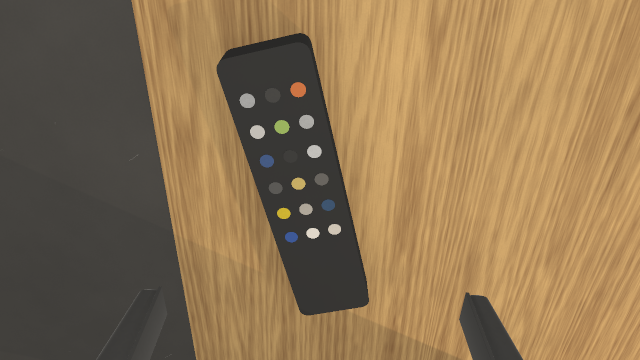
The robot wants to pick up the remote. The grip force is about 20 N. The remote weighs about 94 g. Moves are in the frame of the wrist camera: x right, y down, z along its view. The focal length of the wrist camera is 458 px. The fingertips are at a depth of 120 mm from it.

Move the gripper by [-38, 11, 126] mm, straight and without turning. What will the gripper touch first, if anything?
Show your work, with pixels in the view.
Path of the gripper's tip: [313, 303] to [246, 259]
Height above the table: 129 mm to 26 mm
Nothing is in the way.
Answer: Nothing

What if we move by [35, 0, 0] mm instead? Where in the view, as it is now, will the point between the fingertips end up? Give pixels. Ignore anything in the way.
[446, 303]

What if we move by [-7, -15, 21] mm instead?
[291, 237]
